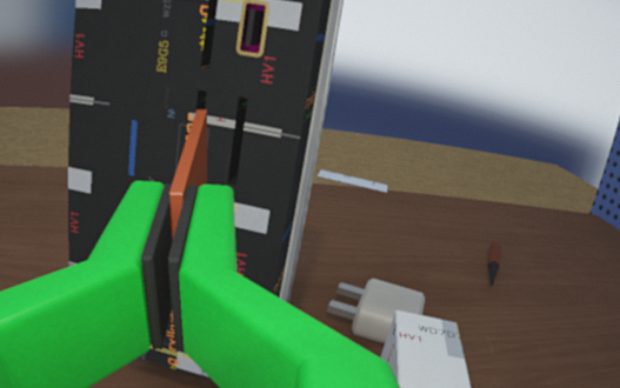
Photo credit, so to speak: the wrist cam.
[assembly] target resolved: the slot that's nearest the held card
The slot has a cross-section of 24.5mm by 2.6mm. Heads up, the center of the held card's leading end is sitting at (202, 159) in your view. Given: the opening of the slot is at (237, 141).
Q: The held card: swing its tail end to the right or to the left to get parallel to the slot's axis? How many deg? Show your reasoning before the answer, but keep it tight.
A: Leading end at (202, 159)
10 mm back along its center line: (195, 184)
If it were straight, that would be at (185, 172)
The difference has a component of 9.5 px to the right
At about 4.66 px/mm, that's 9.5 / 4.66 = 2.0 mm
Its tail end leans asin(2.0 / 10) = 12° that way, so its leading end points to the left
Final answer: 12° left

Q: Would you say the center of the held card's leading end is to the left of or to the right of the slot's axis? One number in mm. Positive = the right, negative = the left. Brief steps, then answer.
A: Leading end at (202, 159), slot at (237, 141)
Gap along the axis ≈ 28.3 mm
Pushed straight in, it lands at (238, 134)
Its miss has a component of 1.5 px to the right
Scale that way ≈ 3.62 px/mm
Offset = 1.5 / 3.62 = 0.4 mm
Final answer: 0.4

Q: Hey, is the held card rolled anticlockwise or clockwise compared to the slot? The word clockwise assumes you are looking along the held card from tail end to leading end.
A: Anticlockwise

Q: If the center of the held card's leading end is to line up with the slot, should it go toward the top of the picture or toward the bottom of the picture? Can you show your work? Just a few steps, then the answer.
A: Leading end at (202, 159), slot at (237, 141)
Gap along the axis ≈ 28.3 mm
Pushed straight in, it lands at (238, 134)
Its miss has a component of 7.6 px toward the top of the picture
Scale that way ≈ 3.66 px/mm
Offset = 7.6 / 3.66 = 2.1 mm
Final answer: Down

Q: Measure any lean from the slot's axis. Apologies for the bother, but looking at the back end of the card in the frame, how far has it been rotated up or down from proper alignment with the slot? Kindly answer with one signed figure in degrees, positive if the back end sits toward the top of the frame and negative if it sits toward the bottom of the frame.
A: -15°

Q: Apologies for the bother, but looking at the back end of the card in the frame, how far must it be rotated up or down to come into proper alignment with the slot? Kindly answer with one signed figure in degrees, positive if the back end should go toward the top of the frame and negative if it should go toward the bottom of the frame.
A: +15°

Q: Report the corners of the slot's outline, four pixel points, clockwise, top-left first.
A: (238, 96), (248, 98), (236, 185), (227, 183)

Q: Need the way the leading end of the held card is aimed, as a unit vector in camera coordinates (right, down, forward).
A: [0.05, -0.63, 0.78]

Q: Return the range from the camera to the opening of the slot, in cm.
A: 14.2 cm
